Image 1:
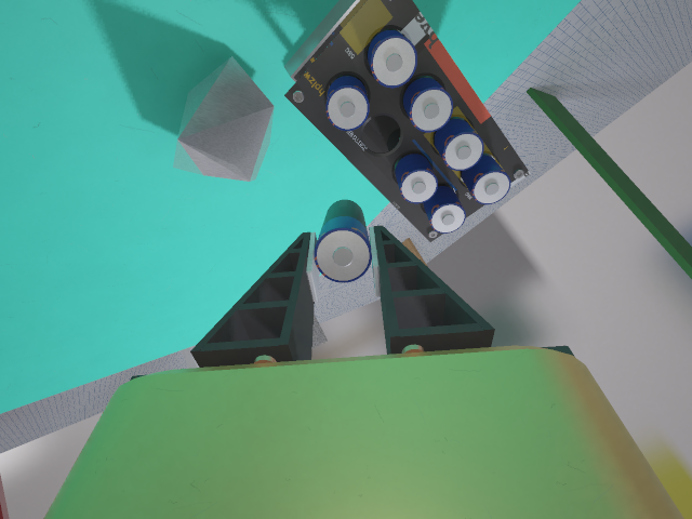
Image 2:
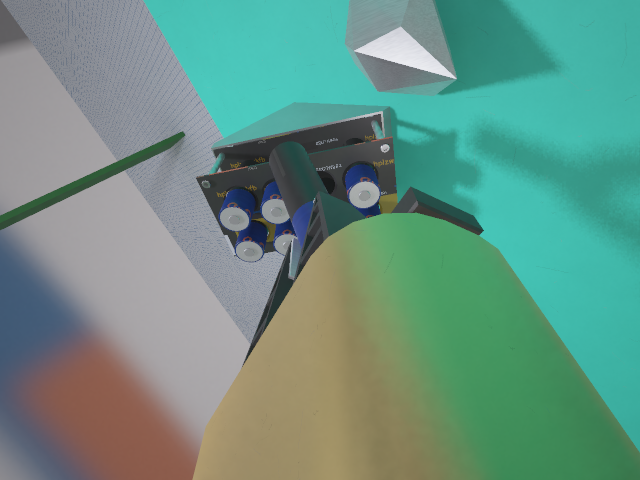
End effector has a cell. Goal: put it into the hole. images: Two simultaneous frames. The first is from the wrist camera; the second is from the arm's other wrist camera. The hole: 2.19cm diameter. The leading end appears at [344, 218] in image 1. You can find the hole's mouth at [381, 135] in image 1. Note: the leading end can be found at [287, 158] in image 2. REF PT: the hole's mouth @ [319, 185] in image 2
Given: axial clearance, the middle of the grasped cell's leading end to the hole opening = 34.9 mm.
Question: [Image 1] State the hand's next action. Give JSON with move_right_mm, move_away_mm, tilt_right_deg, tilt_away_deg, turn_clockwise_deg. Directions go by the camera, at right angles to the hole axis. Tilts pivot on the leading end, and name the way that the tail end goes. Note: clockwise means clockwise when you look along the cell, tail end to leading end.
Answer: {"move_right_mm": 25.6, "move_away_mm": -30.3, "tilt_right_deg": -2, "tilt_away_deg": 20, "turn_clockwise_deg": 0}
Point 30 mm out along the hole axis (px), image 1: [387, 155]
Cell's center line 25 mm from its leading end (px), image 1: [344, 228]
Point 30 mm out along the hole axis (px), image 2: [319, 209]
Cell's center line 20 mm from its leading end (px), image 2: [297, 180]
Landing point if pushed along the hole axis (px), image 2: [291, 135]
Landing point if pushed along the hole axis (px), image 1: [344, 189]
